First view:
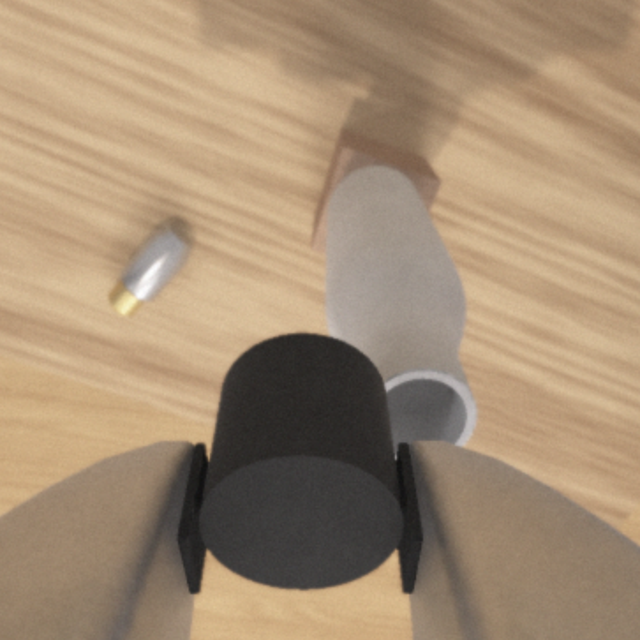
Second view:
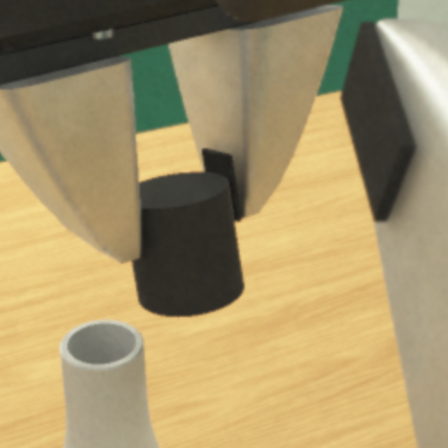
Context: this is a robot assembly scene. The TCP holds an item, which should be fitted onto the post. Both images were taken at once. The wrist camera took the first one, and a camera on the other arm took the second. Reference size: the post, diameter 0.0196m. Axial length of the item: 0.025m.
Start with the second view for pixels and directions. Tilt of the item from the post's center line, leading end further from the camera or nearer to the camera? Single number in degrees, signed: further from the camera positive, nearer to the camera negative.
-7

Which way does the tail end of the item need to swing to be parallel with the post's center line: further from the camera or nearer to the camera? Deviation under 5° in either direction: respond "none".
Nearer

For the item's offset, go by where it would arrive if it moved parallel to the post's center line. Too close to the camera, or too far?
Too far.

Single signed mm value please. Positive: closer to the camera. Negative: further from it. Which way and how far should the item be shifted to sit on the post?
1
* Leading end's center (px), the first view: [303, 402]
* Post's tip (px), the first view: [419, 420]
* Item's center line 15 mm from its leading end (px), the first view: [302, 473]
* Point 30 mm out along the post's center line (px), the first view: [444, 536]
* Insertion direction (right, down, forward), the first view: [0.02, -0.57, 0.82]
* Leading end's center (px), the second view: [191, 292]
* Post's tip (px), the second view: [101, 343]
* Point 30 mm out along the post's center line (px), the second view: [92, 225]
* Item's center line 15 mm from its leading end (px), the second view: [181, 230]
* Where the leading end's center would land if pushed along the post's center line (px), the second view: [193, 334]
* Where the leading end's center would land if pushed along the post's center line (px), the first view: [306, 370]
